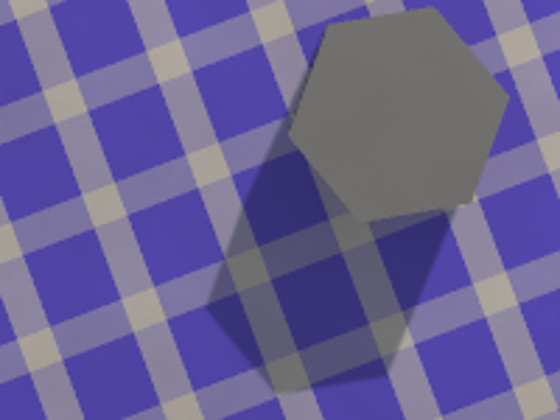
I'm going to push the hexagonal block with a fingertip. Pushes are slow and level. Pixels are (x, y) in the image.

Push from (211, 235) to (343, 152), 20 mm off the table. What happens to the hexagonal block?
It slides along with almost no turn.
